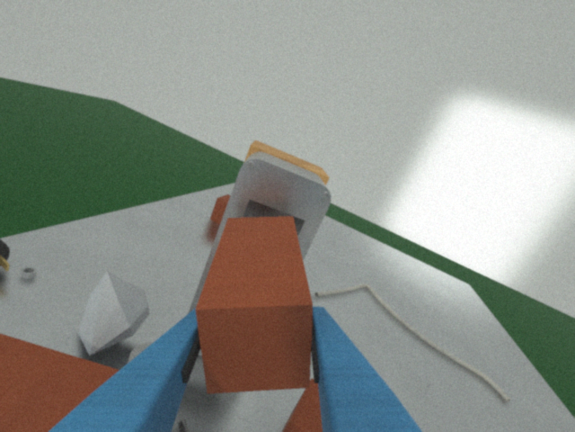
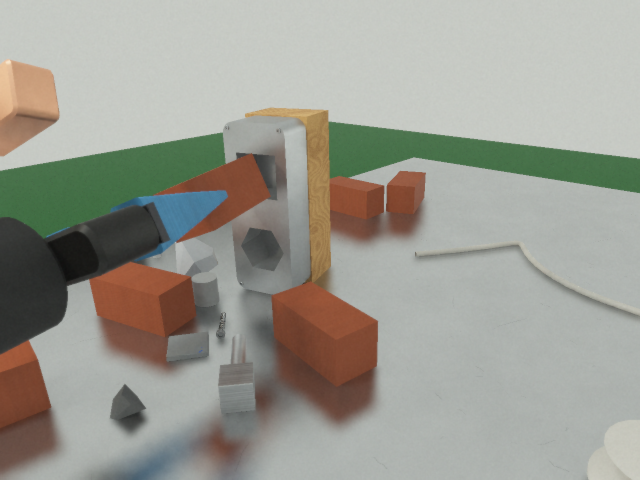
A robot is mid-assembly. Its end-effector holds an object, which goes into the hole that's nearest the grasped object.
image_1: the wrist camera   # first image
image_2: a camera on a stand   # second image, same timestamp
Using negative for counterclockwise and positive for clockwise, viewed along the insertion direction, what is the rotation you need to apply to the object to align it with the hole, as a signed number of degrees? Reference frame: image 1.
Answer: +23°
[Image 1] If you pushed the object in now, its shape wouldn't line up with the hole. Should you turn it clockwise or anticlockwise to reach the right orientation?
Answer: Turn it clockwise.
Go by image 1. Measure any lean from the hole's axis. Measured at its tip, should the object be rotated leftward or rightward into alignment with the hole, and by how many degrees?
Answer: Rightward, 2°
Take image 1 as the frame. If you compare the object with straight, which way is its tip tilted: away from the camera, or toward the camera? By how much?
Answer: Toward the camera, 2 degrees
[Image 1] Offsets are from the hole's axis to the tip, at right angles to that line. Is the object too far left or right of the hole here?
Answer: left
